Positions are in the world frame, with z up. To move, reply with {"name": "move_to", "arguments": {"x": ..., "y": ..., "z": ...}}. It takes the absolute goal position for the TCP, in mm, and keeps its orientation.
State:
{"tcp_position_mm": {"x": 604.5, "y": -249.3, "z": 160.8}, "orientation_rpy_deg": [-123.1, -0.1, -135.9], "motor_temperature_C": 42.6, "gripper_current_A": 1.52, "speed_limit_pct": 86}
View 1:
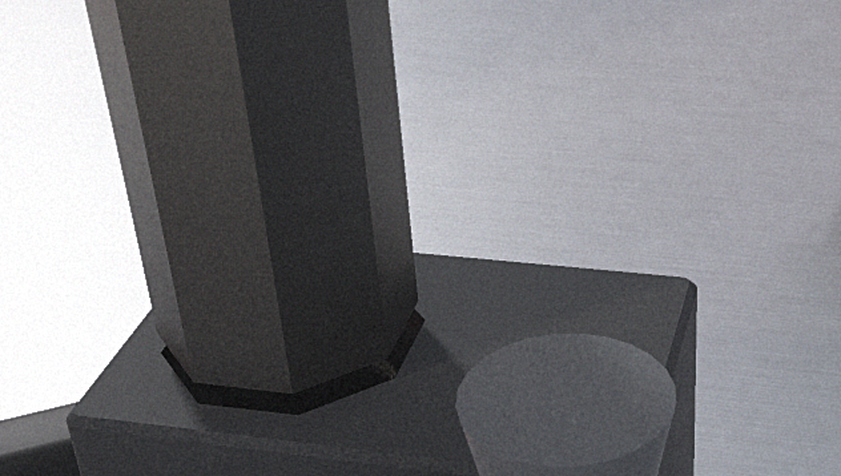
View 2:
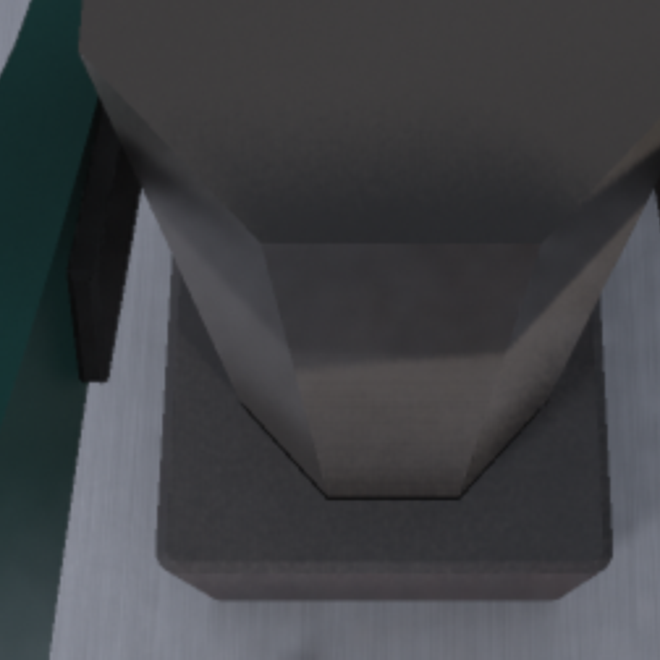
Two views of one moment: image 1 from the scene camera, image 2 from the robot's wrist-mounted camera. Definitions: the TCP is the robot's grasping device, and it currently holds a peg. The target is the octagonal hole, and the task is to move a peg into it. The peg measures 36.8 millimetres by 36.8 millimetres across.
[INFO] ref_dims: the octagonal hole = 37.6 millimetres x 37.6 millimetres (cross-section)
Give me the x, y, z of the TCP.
{"x": 604.5, "y": -249.3, "z": 160.8}

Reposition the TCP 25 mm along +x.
{"name": "move_to", "arguments": {"x": 629.5, "y": -249.3, "z": 160.8}}
